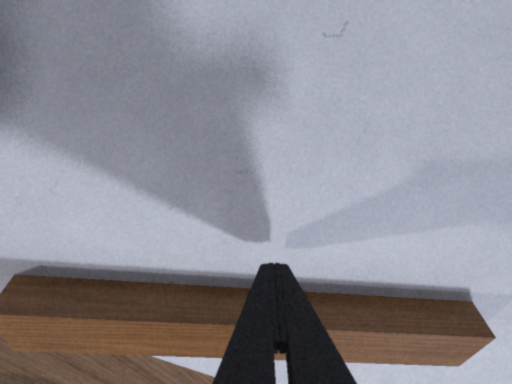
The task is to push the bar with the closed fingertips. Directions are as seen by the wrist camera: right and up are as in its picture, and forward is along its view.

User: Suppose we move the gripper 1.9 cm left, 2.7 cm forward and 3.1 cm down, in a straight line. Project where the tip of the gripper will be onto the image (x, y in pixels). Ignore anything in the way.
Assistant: (229, 319)

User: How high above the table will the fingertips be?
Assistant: 0.8 cm

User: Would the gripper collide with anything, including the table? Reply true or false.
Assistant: true
